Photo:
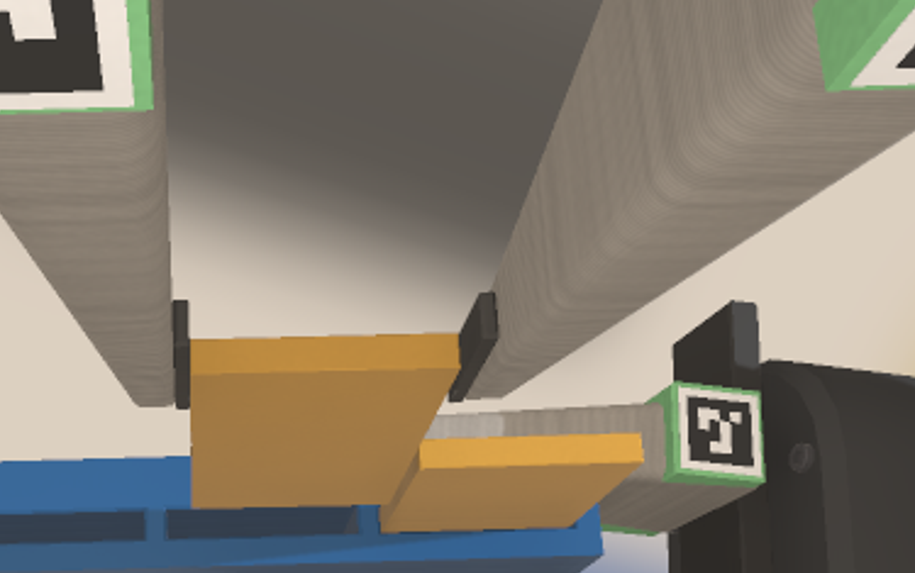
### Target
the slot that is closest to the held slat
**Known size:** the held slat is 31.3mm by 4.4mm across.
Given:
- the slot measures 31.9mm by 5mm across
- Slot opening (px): [262, 520]
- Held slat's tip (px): [289, 493]
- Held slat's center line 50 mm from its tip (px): [320, 367]
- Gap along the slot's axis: 8.9 mm
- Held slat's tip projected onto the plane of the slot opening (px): [285, 509]
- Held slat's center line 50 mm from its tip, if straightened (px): [323, 371]
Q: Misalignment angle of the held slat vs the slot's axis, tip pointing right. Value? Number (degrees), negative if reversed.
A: 0
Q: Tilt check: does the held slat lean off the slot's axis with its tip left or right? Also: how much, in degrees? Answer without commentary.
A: 0°
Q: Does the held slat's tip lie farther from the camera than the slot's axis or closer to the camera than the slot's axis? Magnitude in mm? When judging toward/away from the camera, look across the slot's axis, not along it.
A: Farther, 2.8 mm
